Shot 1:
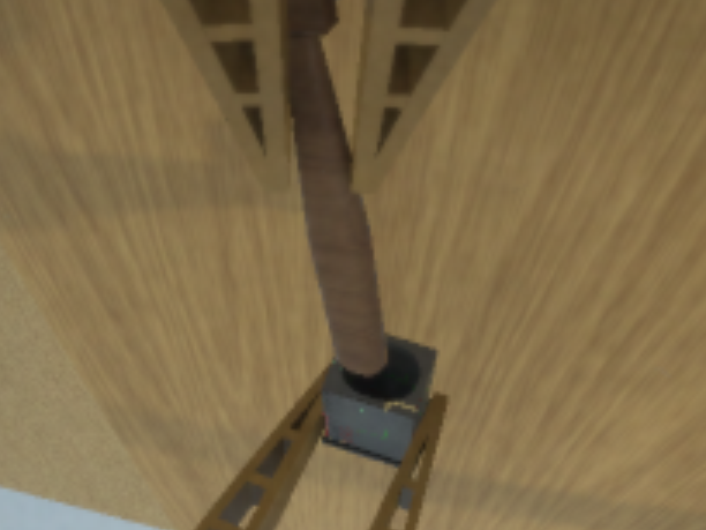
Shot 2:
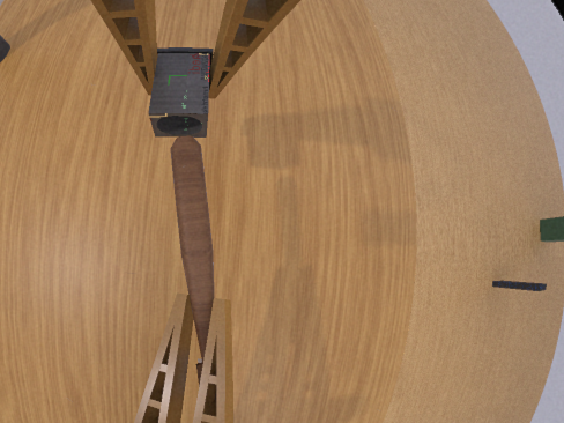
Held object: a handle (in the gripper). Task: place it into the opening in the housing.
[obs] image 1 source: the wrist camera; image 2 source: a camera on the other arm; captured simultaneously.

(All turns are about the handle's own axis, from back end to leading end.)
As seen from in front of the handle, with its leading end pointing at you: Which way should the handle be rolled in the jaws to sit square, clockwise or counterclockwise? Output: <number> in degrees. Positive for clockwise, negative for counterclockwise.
23

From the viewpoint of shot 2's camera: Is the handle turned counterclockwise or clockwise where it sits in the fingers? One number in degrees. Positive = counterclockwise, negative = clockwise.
-23

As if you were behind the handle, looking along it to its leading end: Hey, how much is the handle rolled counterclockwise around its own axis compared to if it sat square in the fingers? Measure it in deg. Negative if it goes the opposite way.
-23

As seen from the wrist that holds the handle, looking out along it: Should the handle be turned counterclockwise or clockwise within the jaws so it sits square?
counterclockwise

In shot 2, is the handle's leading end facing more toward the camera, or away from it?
away
